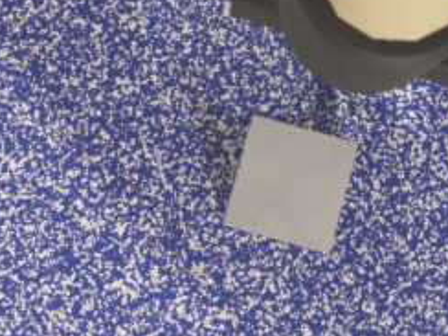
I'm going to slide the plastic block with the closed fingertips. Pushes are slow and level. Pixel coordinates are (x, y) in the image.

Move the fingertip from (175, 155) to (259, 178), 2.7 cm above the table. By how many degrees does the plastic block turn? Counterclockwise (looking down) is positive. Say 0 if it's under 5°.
0
